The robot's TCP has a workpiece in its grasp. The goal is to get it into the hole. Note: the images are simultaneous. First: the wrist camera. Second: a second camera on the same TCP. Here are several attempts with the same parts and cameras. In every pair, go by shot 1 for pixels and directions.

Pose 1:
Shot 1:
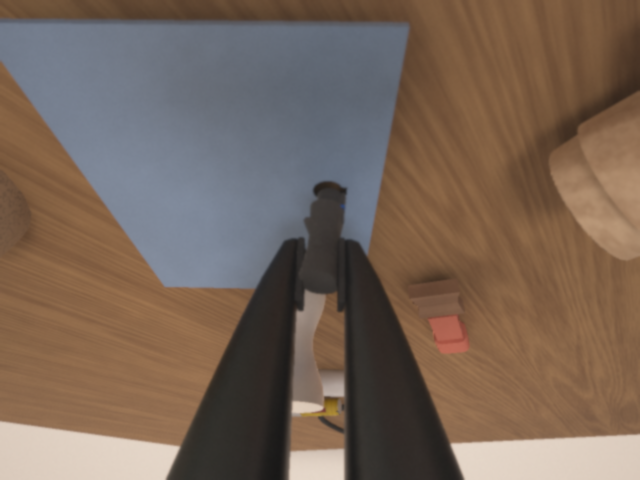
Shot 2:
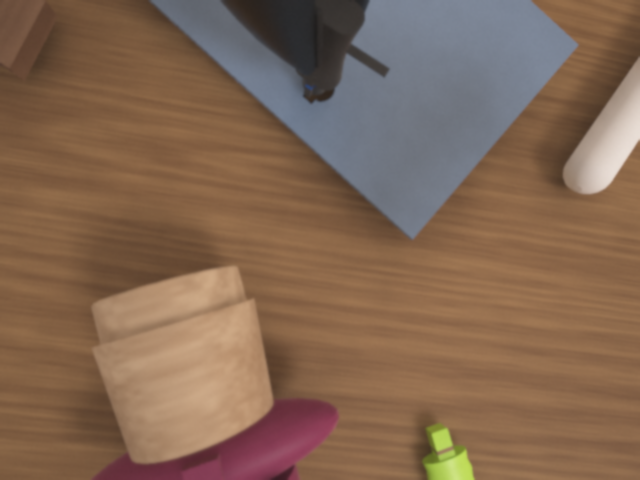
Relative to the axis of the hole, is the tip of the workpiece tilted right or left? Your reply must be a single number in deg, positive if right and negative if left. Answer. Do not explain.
5
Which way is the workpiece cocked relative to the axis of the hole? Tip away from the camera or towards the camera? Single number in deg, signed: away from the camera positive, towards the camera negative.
0
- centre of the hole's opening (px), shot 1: x=327, y=190
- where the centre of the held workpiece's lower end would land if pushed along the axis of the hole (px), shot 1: x=330, y=194

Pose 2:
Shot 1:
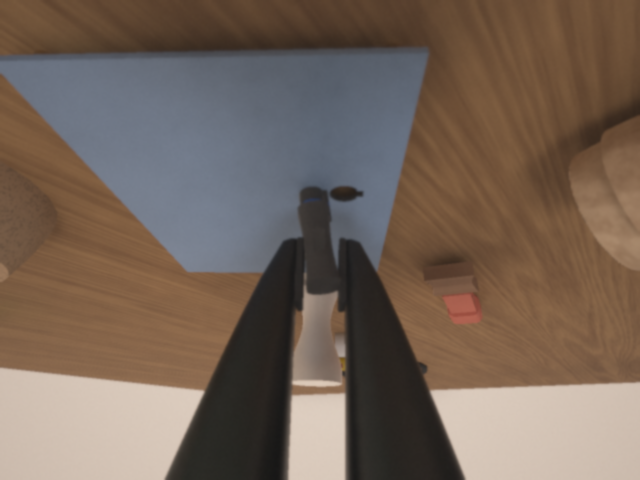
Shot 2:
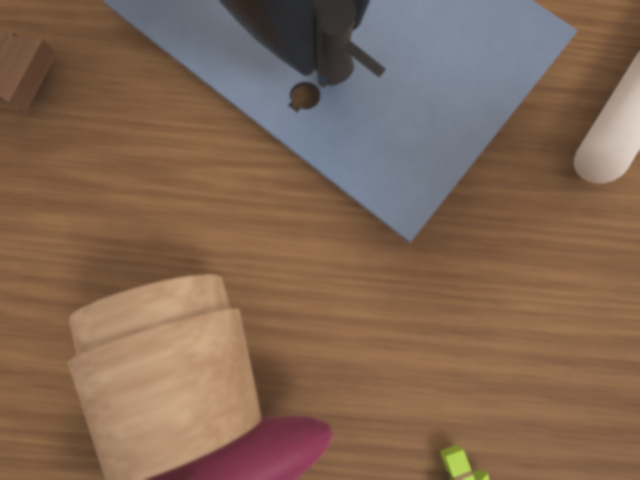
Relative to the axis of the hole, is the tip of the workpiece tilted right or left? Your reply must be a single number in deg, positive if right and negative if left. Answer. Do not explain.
-8
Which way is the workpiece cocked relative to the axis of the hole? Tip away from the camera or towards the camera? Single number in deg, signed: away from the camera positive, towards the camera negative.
1
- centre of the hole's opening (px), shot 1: x=344, y=194
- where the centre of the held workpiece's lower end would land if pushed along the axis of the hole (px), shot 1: x=311, y=190
